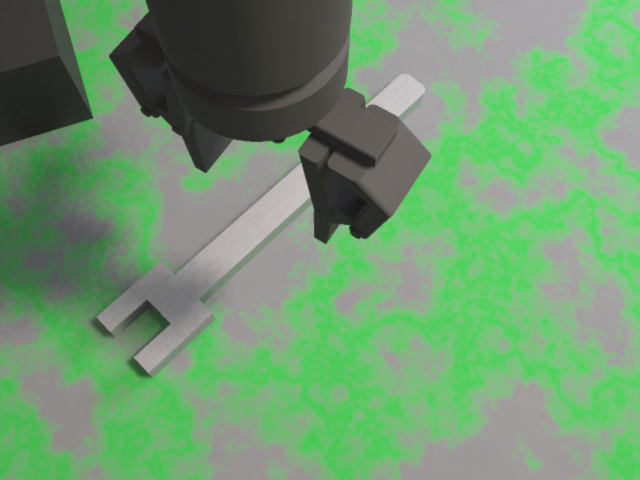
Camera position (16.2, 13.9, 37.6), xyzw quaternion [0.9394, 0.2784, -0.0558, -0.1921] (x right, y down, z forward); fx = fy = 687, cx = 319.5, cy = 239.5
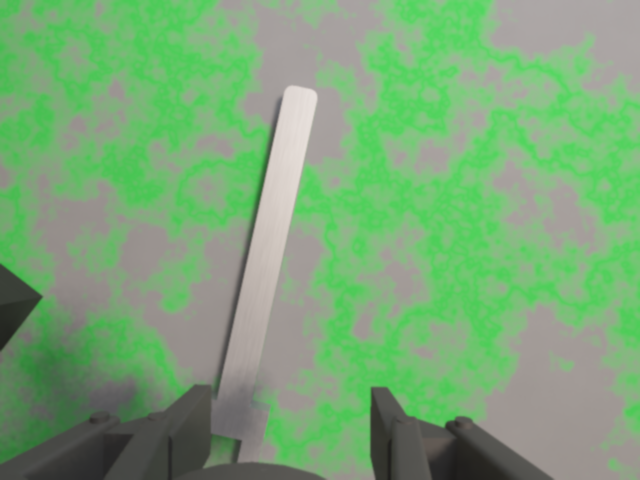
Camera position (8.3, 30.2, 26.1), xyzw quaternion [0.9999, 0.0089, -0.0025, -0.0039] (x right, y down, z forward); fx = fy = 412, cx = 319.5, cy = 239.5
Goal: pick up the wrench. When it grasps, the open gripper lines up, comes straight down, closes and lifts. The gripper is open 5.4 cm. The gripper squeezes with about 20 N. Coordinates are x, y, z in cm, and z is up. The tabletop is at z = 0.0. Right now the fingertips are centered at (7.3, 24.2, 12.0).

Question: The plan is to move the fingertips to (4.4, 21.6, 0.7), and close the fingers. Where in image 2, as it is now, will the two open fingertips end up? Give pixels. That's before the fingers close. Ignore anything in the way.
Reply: (211, 381) and (299, 382)

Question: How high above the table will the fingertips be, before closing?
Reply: 0.7 cm

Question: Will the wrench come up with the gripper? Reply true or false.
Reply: false

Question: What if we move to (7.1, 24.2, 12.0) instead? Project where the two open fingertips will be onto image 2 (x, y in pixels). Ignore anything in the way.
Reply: (203, 419) and (362, 421)

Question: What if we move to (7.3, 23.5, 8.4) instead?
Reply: (233, 399) and (359, 401)

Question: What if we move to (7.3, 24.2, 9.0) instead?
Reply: (230, 388) and (361, 390)

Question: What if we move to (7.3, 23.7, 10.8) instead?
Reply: (219, 418) and (366, 420)

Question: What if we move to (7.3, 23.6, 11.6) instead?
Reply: (214, 429) and (368, 432)

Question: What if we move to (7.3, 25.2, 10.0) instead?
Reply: (225, 372) and (364, 373)

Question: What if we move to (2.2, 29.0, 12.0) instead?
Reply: (63, 275) and (221, 276)
